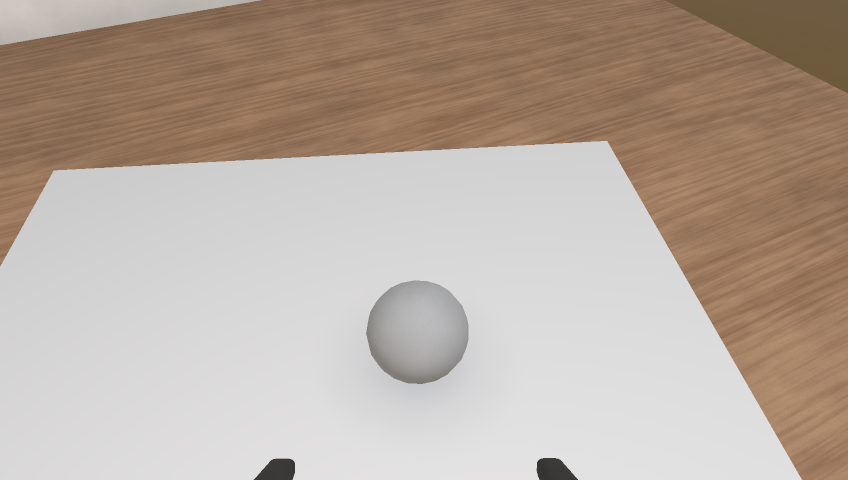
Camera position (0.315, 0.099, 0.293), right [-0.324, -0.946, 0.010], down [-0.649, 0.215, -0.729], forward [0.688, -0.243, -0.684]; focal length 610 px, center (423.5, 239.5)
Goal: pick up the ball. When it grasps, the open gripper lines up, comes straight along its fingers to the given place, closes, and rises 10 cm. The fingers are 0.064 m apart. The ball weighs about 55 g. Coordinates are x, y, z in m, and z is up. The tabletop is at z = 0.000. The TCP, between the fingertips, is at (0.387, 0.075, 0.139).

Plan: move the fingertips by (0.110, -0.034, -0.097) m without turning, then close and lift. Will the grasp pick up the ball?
No

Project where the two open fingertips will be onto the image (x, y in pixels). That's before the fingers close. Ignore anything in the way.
(348, 340) and (474, 340)

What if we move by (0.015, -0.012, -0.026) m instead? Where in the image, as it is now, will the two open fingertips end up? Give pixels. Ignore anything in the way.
(334, 453) and (537, 453)
